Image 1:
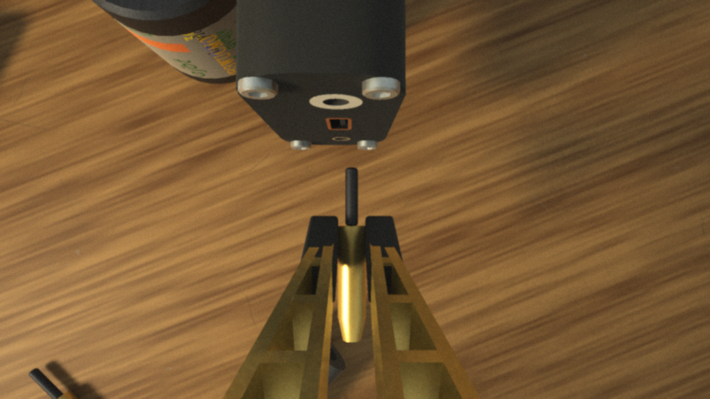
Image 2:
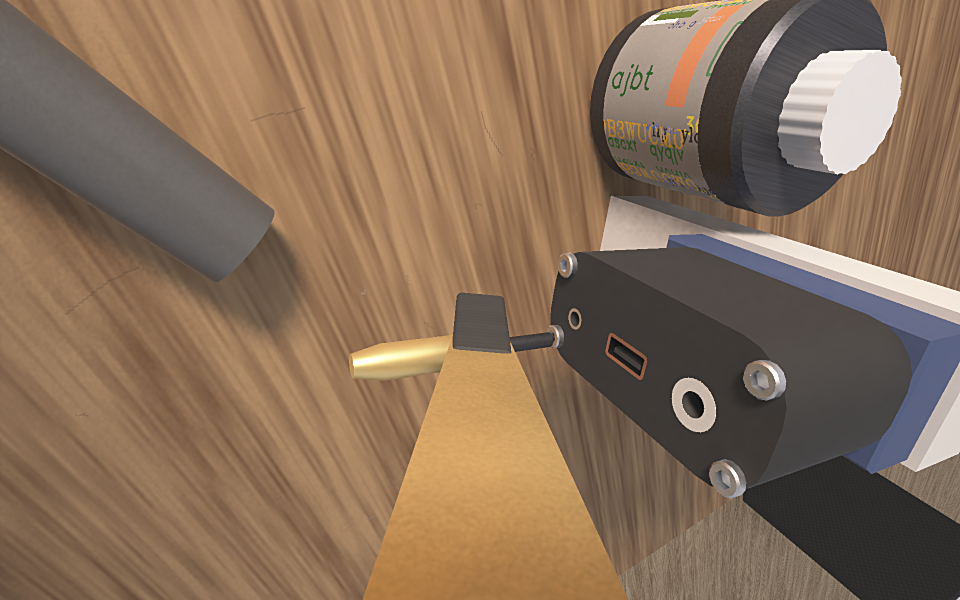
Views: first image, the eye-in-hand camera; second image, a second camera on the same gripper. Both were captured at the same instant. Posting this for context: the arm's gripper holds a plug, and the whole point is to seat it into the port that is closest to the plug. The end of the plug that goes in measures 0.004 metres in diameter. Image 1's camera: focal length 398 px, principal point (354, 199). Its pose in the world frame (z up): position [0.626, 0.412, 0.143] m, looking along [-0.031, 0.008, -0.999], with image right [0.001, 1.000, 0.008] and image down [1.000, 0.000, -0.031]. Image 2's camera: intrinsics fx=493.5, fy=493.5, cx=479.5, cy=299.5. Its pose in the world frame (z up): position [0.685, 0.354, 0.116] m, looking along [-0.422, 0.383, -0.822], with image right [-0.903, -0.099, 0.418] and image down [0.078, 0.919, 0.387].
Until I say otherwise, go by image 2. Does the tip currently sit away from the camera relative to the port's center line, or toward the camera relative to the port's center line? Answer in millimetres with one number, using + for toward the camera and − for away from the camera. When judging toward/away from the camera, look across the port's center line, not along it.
1.6
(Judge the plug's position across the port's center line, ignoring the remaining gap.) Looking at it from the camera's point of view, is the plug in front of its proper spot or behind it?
front
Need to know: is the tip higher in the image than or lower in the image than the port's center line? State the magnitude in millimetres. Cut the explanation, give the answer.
lower, 4.7 mm
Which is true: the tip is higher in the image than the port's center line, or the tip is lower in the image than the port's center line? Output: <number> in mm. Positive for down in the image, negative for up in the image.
4.7
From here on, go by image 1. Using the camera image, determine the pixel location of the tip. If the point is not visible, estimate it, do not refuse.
(351, 167)
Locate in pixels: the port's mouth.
(341, 138)
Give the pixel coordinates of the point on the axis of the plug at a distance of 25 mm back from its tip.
(351, 248)
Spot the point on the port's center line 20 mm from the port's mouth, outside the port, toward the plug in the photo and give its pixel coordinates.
(341, 201)
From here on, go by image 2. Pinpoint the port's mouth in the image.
(574, 318)
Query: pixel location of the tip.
(550, 339)
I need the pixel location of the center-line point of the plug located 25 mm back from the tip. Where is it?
(465, 350)
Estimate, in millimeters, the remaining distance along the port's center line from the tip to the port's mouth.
9.8 mm
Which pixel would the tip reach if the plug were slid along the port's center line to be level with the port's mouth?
(580, 335)
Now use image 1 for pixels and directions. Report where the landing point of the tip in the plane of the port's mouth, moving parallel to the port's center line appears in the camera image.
(351, 136)
